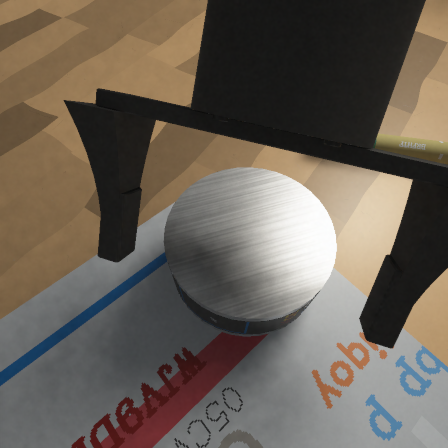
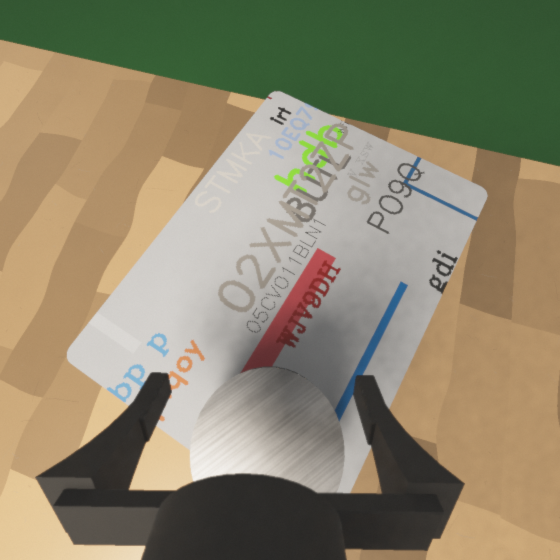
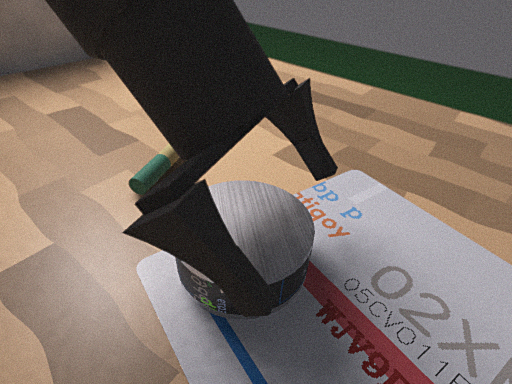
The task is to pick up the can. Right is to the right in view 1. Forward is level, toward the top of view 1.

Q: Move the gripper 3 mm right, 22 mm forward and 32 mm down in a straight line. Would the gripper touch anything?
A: No
